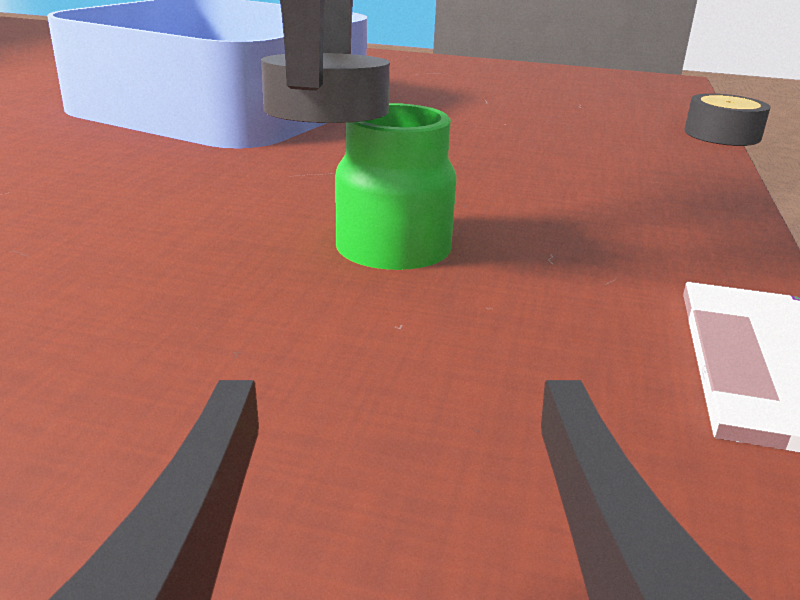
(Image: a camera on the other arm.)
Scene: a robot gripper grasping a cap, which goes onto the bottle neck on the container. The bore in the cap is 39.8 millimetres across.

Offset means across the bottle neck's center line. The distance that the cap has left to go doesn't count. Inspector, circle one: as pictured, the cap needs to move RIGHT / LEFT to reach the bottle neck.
Right

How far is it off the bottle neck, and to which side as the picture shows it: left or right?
25.7 mm to the left

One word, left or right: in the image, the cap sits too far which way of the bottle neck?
left

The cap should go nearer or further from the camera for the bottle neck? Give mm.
Further, 16.0 mm.

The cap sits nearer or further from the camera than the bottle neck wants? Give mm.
Nearer, 16.0 mm.

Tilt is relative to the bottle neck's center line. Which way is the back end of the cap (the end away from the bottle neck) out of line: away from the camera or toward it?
Away from the camera

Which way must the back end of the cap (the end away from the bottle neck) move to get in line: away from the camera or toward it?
Toward it
